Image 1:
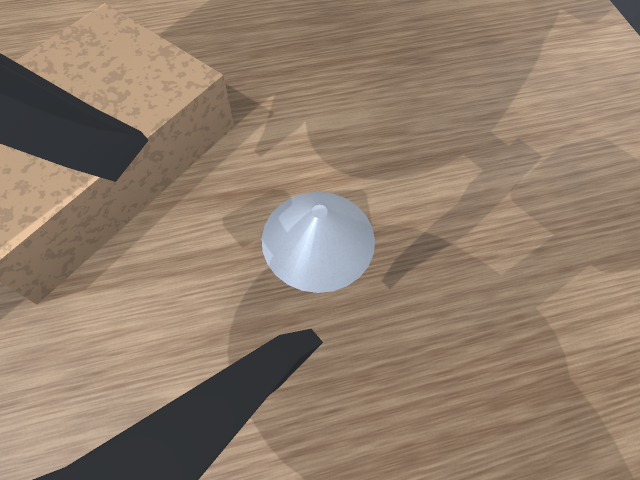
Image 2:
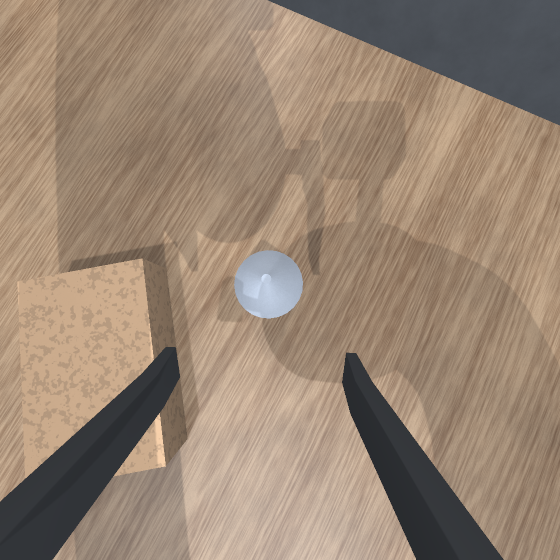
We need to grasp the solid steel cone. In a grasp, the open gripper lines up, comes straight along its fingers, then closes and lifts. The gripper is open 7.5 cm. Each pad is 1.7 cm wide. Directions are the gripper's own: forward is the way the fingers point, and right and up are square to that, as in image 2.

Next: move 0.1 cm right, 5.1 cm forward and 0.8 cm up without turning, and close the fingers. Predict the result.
It slips out of the fingers as they lift.

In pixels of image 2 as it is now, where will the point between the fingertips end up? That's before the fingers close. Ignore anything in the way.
(270, 300)
